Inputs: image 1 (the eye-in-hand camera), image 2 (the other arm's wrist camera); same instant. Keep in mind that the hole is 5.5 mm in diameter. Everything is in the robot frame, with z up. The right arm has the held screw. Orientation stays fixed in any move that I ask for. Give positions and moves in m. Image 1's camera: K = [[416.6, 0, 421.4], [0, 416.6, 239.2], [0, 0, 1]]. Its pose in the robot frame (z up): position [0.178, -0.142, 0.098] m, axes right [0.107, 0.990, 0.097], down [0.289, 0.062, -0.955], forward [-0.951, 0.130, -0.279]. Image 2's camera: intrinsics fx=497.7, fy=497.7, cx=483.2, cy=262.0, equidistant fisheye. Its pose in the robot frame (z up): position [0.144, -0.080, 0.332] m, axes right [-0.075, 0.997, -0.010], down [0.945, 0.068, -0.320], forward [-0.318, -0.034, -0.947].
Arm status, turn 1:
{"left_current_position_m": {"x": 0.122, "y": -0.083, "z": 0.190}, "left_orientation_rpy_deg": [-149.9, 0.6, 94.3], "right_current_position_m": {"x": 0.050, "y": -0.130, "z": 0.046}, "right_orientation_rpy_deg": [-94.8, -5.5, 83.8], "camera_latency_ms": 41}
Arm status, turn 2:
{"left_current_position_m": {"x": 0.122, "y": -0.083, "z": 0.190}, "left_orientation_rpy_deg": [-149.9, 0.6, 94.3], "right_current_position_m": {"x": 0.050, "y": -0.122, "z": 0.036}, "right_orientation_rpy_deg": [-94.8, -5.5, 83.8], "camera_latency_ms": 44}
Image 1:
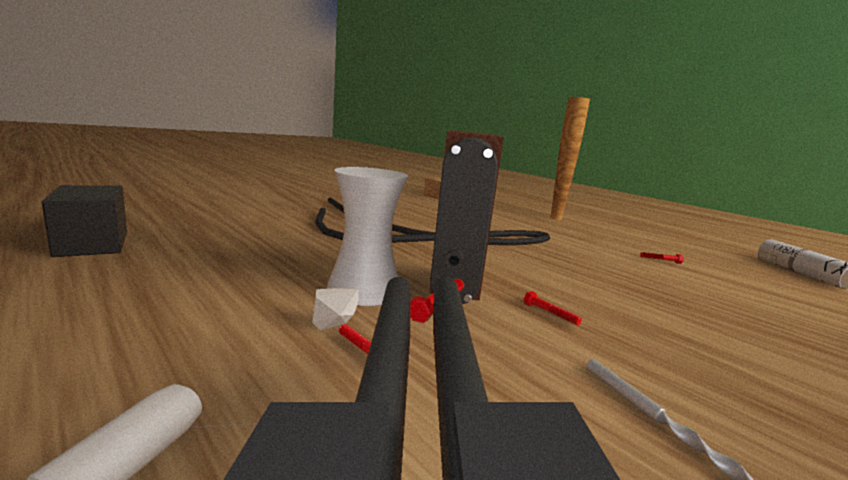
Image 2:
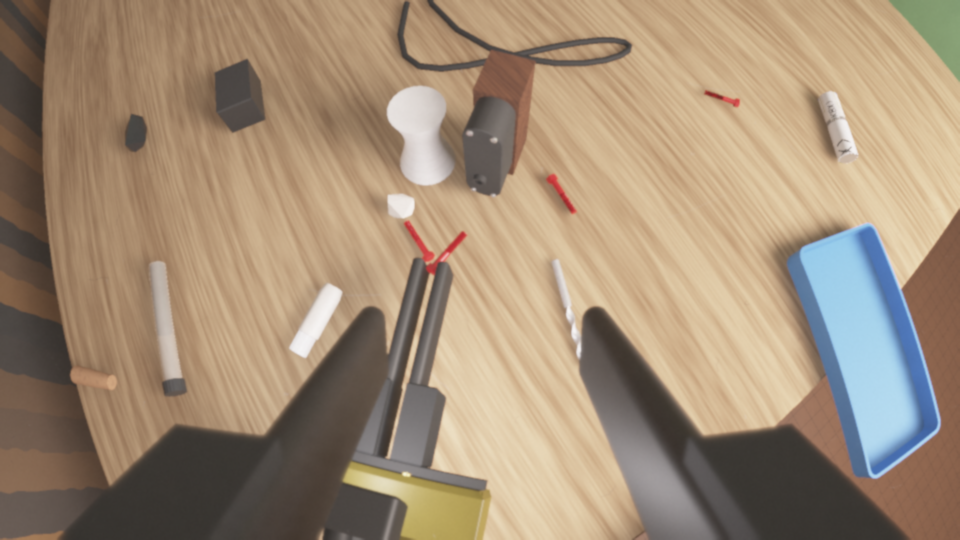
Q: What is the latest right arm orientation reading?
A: [-94.8, -5.5, 83.8]
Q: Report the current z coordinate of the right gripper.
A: 0.036 m
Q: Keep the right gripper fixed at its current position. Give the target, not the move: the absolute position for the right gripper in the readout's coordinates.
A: {"x": 0.050, "y": -0.122, "z": 0.036}
